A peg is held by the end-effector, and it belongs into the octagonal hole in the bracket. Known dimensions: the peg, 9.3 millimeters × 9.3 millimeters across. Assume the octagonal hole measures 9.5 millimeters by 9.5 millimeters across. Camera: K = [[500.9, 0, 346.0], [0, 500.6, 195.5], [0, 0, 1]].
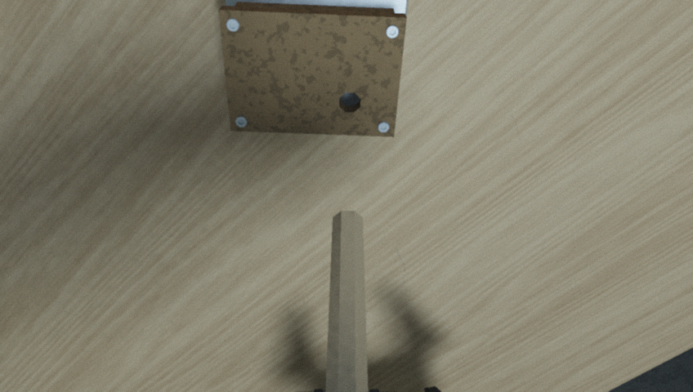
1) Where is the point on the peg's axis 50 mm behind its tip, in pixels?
(346,363)
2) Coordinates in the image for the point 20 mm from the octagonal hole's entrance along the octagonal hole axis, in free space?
(350,122)
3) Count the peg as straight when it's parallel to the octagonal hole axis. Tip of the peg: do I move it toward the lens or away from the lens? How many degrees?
Away from the lens, 4°
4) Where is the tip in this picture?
(347,220)
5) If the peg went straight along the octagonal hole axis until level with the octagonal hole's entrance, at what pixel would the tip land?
(347,105)
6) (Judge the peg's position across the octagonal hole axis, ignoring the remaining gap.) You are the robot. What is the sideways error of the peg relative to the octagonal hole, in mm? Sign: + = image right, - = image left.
-1 mm
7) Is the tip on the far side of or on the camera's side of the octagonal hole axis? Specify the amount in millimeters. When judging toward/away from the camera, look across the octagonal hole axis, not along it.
Far side, 2 mm
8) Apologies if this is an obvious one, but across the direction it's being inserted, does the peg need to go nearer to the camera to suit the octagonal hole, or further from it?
nearer
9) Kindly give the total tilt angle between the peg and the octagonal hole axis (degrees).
4 deg
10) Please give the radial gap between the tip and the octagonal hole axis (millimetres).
2 mm
